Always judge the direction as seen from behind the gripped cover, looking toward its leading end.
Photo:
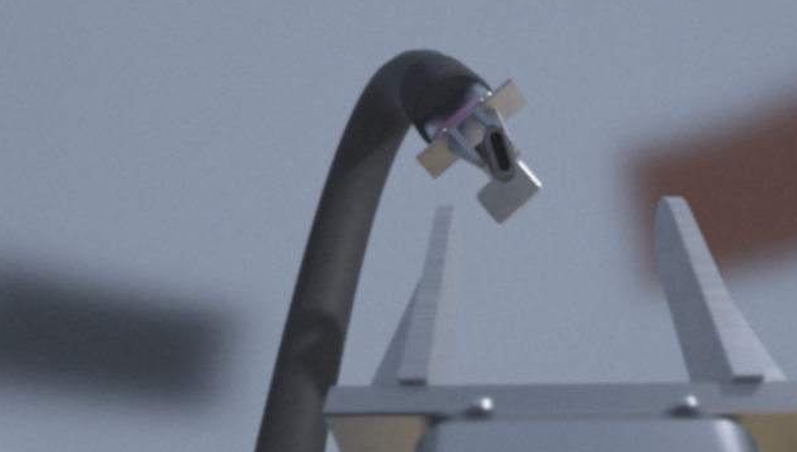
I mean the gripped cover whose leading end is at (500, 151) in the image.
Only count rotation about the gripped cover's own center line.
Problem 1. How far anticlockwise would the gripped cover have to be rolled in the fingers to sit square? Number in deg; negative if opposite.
-22

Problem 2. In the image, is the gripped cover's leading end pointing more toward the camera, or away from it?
Toward

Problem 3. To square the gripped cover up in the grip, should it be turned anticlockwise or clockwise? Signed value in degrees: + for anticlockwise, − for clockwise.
-22
